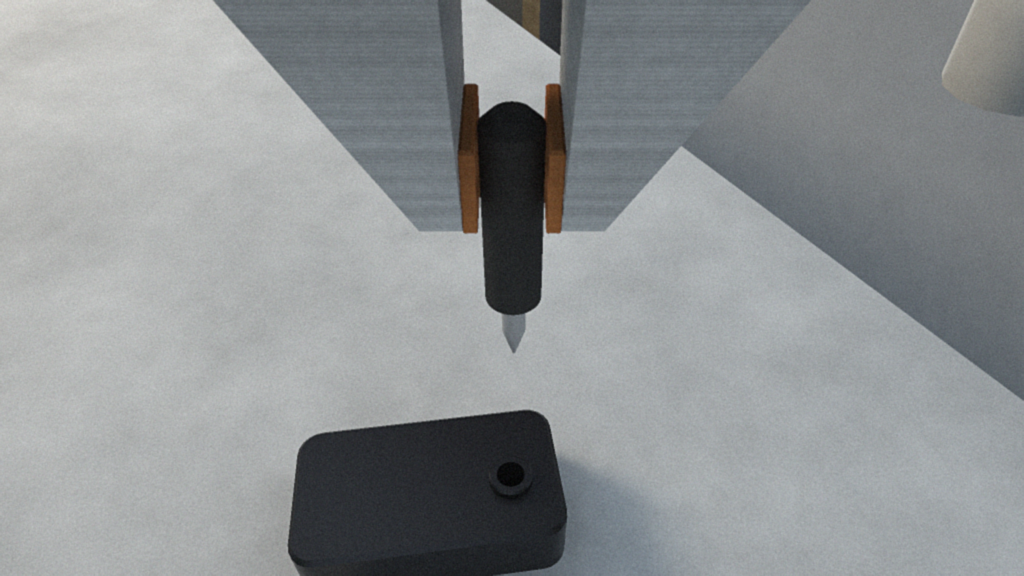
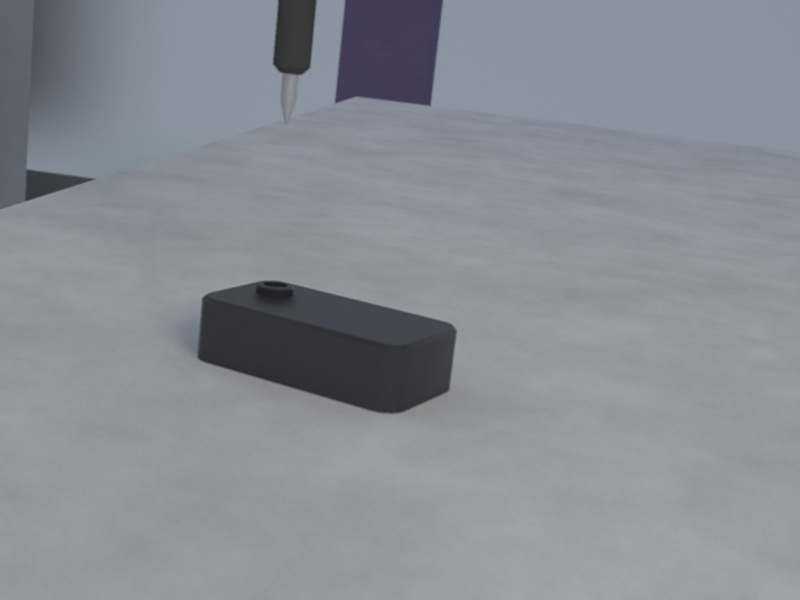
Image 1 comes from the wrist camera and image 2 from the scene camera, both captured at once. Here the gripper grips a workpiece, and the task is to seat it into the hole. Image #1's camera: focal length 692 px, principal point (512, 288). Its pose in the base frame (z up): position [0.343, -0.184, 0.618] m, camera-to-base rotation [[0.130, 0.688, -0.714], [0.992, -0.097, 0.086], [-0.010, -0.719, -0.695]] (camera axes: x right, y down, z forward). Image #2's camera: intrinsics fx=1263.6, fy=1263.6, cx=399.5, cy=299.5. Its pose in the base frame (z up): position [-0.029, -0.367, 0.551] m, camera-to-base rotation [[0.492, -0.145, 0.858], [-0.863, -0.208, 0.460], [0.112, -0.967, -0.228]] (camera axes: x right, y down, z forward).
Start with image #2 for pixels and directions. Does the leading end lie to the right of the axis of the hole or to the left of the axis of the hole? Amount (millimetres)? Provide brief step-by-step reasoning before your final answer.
Leading end at (286, 124), hole at (275, 284)
Gap along the axis ≈ 44.3 mm
Pushed straight in, it lands at (271, 283)
Its miss has a component of 3.7 px to the left
Scale that way ≈ 3.62 px/mm
Offset = 3.7 / 3.62 = 1.0 mm
Final answer: left, 1.0 mm
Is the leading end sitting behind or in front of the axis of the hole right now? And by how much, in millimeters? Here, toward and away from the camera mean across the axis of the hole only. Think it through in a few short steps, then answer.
Image #2: leading end at (286, 124), hole at (275, 284)
Image #1: leading end at (513, 352), hole at (510, 474)
Let g be the gap along the axis, d the offset away from image #2's camera, and s the offset to the right in image #2
s ≈ -1.0 mm
In image #2 it looks 43.3 mm out along the axis: 0.97 g + 0.23 d = 43.3
In image #1 it looks 23.0 mm out along the axis: 0.51 g - 0.65 d - 0.56 s = 23.0
Solving: g = 44.5 mm, d = 0.4 mm
Final answer: behind, 0.4 mm
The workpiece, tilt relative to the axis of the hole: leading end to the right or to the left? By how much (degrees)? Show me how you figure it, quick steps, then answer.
Leading end at (286, 124)
30 mm back along its center line: (296, 11)
If it were straight, that would be at (296, 11)
The difference has a component of 0.1 px to the left
At about 3.8 px/mm, that's 0.1 / 3.8 = 0.0 mm
Its tail end leans asin(0.0 / 30) = 0° that way
Final answer: 0 degrees
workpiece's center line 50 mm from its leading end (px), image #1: (511, 126)
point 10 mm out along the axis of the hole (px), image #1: (510, 450)
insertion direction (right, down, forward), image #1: [0.01, 0.72, 0.69]
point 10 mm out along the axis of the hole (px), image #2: (278, 249)
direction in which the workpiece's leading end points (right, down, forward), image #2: [-0.11, 0.97, 0.23]
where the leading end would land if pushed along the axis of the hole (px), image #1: (515, 473)
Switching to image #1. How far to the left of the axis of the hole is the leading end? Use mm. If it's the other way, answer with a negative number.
-1.1
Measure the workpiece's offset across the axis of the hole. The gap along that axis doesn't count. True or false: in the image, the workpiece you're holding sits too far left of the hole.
False
